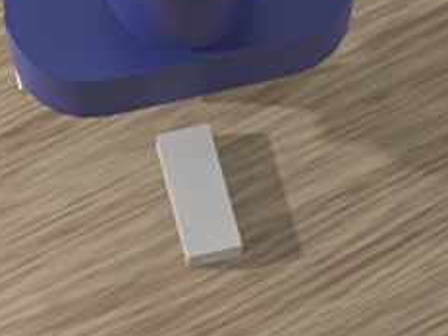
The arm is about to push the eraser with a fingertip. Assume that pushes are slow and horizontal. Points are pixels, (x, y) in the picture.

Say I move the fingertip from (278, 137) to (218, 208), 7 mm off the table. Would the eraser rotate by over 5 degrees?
Yes.
